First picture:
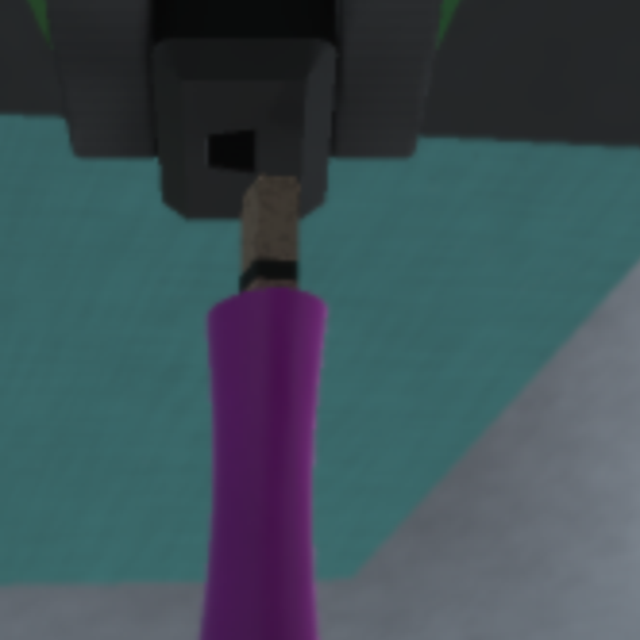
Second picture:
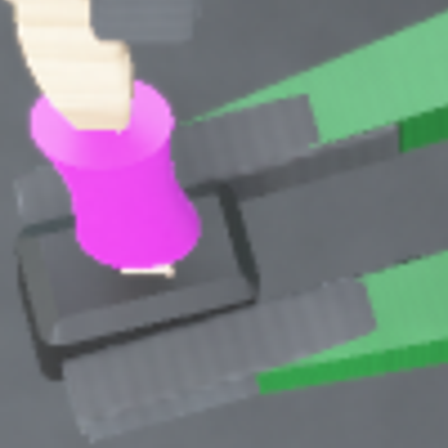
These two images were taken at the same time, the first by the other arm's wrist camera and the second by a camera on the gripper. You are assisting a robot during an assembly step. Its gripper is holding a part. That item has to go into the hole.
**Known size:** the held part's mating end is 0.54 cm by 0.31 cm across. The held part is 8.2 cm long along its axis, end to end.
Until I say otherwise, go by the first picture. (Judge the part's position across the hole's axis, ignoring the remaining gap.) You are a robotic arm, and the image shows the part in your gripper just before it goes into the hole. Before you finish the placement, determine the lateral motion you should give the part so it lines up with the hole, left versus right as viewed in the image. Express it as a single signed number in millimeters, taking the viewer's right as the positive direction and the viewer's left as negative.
-3.0 mm
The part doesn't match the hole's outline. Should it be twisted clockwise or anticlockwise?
anticlockwise
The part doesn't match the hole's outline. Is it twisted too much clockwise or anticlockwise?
clockwise
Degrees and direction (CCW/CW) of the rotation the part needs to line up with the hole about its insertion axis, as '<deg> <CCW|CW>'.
20 CCW
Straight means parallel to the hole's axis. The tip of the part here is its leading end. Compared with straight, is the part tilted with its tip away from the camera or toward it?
It's tilted with its tip toward the camera.
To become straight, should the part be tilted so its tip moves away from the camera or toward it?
It should be tilted so its tip moves away from the camera.
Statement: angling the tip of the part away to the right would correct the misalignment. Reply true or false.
false
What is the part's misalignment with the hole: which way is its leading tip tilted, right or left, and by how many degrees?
Right, 2 degrees
